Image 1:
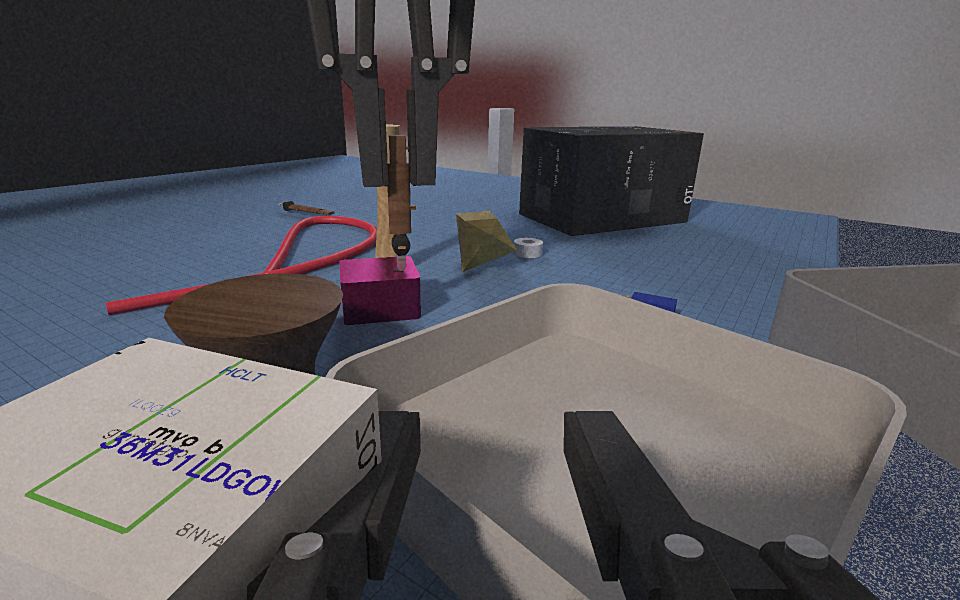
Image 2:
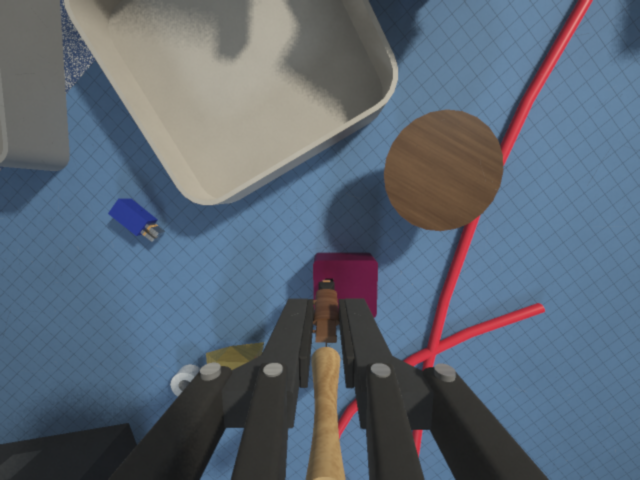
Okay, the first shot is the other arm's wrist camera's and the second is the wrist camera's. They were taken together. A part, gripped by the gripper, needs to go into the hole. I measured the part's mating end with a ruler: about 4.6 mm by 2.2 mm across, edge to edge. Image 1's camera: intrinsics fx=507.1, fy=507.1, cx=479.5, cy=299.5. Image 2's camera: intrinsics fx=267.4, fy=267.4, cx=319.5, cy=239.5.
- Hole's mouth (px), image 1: (398,271)
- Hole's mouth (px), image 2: (329,280)
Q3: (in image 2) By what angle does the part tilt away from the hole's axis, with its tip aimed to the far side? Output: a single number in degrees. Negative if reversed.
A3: 0.2
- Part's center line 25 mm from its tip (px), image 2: (326,296)
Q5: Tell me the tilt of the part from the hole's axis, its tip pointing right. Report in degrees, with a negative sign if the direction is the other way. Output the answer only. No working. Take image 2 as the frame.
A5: 0.1
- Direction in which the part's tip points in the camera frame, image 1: [-0.03, 0.92, 0.39]
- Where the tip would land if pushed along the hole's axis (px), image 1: (401,270)
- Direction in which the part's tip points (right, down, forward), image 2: [0.03, -0.17, 0.99]
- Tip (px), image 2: (326,280)
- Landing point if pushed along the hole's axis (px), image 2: (326,280)
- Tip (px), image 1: (401,270)
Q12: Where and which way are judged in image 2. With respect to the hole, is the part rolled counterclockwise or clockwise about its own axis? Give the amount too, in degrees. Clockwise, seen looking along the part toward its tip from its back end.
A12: Unclear from this view: somewhere between 8.0° clockwise and 24.0° counterclockwise. I'd look again from closer, or from another side.
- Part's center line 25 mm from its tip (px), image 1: (400,222)
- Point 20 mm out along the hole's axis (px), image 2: (329,292)
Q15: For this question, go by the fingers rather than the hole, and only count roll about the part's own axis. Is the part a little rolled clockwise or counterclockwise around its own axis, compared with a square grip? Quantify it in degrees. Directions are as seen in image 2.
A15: Can't tell exactly from this view: probably between 15.0° clockwise and 17.0° counterclockwise. I'd look again from closer, or from another side.
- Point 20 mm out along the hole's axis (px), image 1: (397,232)
